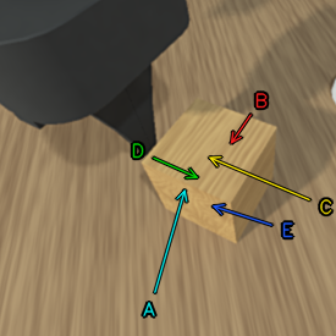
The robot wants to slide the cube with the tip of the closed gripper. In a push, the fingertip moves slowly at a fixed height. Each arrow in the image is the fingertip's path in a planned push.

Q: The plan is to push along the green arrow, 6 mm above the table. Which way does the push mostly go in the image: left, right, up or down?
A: right

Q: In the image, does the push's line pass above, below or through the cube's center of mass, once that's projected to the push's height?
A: Through it

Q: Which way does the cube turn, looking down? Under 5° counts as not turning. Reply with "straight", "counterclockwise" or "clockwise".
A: straight
